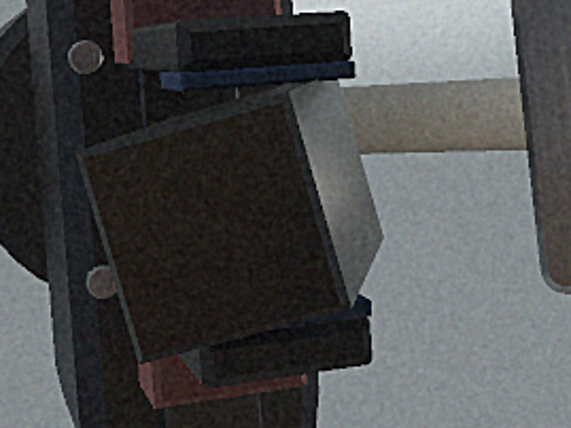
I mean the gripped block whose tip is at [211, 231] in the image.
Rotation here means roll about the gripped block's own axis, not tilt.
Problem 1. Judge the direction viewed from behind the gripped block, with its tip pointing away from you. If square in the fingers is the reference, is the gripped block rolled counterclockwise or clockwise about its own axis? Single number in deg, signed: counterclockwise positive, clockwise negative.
-12
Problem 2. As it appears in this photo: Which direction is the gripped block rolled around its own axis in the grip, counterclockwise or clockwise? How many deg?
counterclockwise, 12°
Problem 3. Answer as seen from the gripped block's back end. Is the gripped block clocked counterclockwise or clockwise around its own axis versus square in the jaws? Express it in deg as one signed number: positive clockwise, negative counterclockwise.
12
